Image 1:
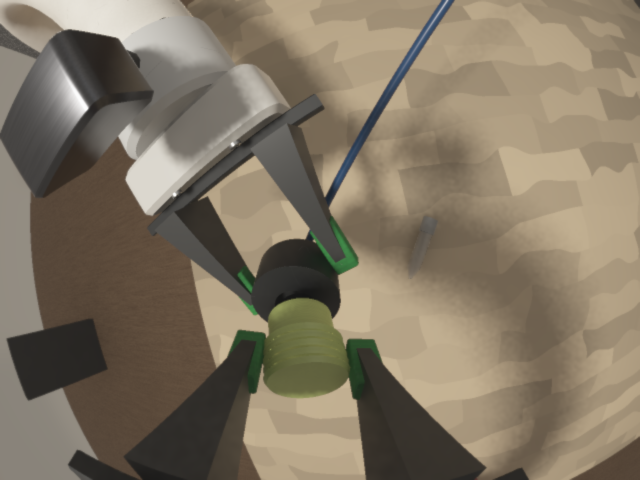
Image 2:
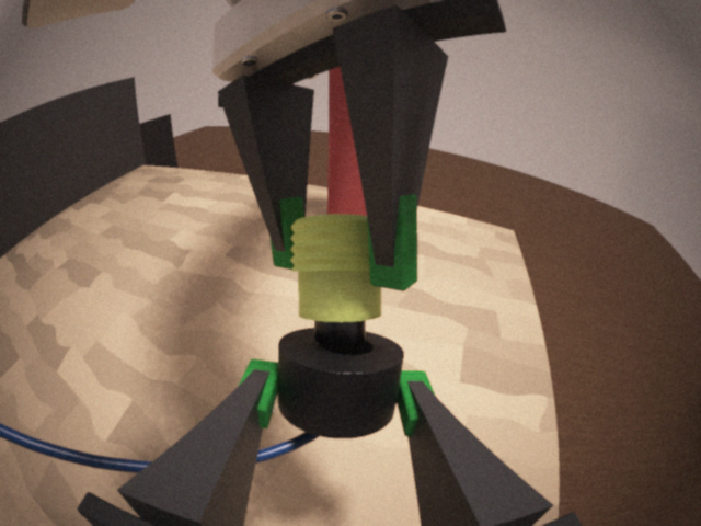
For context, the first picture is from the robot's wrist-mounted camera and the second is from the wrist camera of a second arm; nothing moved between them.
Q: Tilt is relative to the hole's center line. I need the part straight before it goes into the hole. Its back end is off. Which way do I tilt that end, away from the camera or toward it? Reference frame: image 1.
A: Toward the camera.
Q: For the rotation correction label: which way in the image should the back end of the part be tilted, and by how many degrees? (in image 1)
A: Left, 8.0°
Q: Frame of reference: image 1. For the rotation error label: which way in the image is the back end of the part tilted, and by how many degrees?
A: Right, 8.0°
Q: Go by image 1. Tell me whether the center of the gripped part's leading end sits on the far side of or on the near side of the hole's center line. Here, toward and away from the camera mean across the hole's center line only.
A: Near side
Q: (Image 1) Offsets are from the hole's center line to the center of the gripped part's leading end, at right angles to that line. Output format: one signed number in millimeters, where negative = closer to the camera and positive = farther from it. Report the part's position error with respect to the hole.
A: -1.2
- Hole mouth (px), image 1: (294, 305)
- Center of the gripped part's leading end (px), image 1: (298, 305)
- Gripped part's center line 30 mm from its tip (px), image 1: (305, 366)
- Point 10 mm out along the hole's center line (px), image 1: (292, 322)
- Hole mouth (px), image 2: (346, 344)
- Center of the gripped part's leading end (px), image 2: (340, 340)
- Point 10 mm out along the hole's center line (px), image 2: (349, 314)
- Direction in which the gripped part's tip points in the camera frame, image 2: [0.00, 1.00, -0.03]
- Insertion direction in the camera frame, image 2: [-0.09, 0.99, 0.08]
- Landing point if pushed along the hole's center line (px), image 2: (339, 344)
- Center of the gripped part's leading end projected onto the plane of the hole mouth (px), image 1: (298, 303)
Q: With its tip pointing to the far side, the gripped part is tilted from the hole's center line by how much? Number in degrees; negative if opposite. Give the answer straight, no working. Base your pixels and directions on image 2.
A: -6.3
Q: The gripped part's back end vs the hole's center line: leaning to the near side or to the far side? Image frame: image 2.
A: Far side
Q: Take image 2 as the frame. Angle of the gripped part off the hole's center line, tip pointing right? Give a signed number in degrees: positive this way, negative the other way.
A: 5.3
